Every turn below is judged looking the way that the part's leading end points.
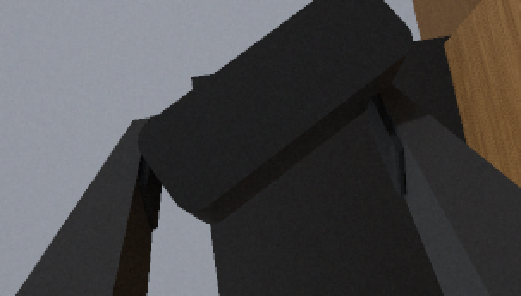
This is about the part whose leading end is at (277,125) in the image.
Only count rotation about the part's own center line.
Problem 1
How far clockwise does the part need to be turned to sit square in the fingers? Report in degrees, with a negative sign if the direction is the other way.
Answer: 29
